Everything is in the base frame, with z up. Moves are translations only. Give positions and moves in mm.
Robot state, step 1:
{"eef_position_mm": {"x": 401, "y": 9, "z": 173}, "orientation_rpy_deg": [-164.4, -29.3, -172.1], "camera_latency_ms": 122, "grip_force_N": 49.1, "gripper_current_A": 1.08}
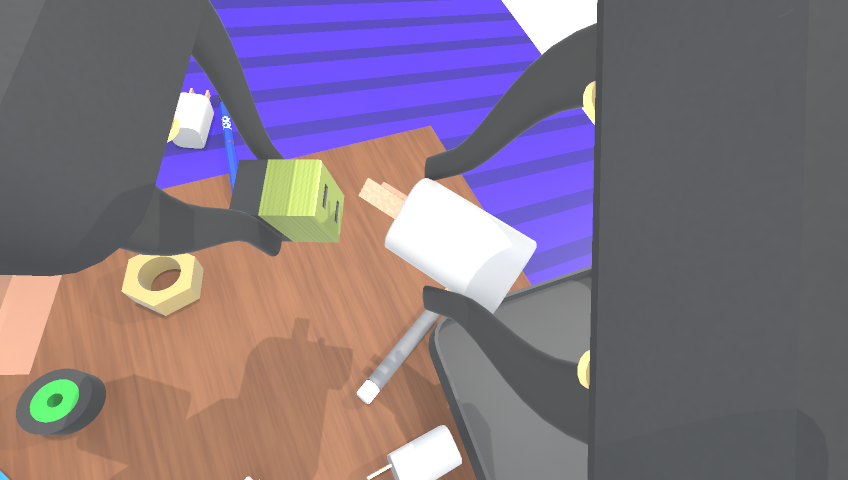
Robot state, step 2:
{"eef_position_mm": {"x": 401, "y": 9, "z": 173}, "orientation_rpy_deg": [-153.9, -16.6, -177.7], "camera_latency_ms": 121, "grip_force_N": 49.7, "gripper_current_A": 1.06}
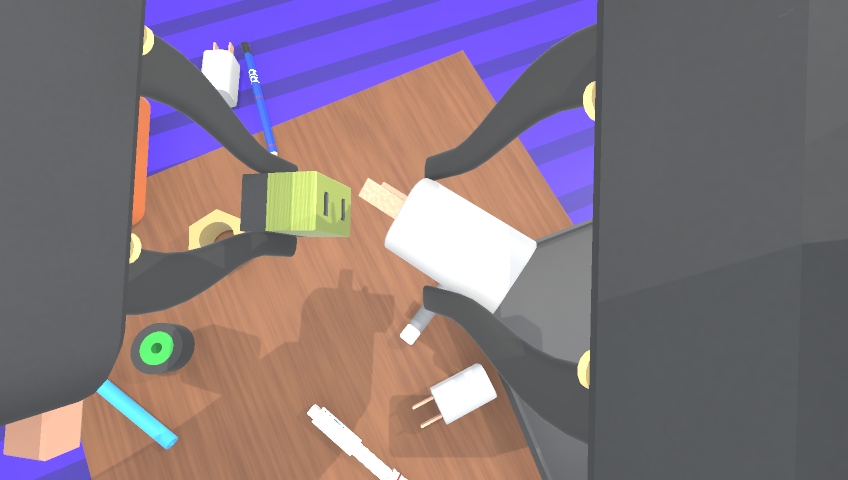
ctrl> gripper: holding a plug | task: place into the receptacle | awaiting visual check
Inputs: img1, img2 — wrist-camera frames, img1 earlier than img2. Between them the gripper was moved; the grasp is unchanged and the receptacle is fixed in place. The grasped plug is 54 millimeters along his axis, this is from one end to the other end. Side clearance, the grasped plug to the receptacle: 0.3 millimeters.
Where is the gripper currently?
{"x": 401, "y": 9, "z": 173}

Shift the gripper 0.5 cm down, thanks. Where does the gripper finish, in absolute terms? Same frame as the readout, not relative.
{"x": 401, "y": 9, "z": 168}

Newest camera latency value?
121 ms
